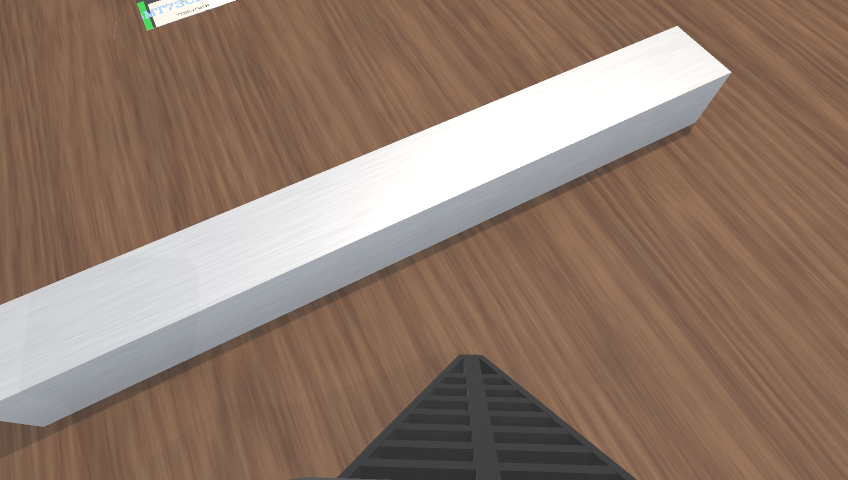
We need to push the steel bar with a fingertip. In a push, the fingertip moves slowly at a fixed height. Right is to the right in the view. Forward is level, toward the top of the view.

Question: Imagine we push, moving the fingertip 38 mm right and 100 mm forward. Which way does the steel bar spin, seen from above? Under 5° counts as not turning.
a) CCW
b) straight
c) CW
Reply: a

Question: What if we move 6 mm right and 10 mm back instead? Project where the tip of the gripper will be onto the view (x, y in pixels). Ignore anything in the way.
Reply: (490, 400)

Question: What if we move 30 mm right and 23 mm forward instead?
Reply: (554, 302)
